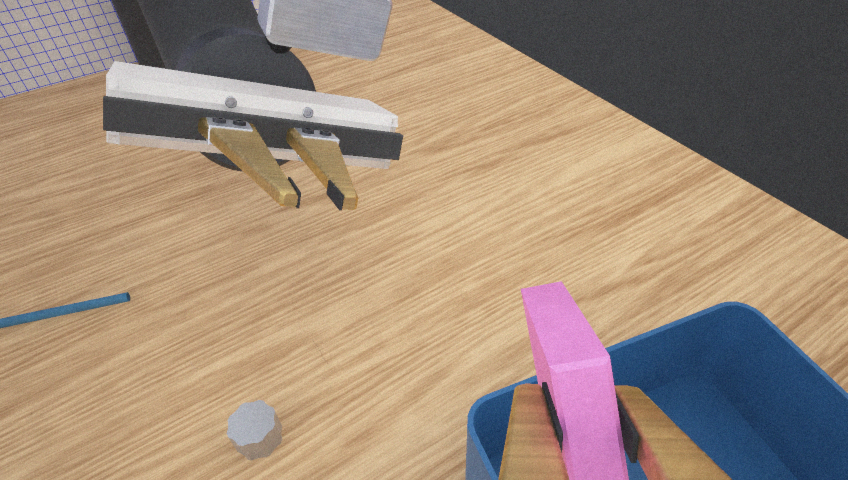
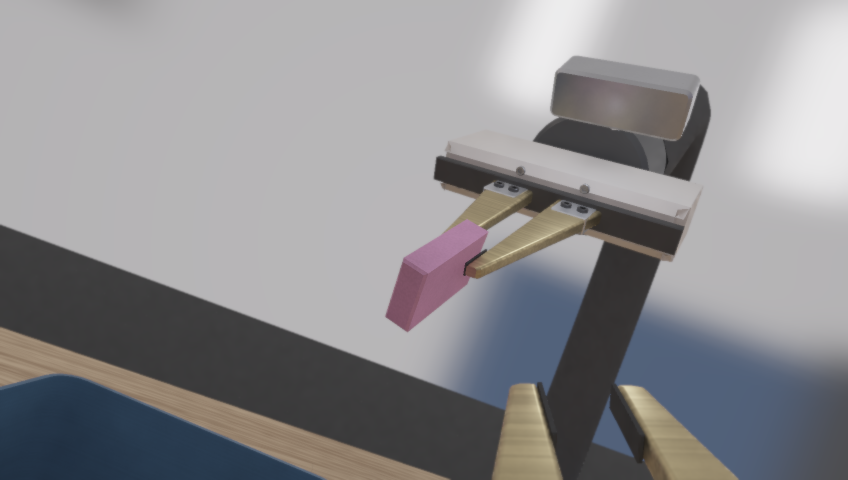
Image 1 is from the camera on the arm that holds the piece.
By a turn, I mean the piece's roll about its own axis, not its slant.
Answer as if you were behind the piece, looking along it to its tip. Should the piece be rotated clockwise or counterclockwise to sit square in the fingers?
clockwise
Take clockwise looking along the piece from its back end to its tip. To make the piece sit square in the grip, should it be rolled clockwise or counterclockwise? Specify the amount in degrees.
12° clockwise
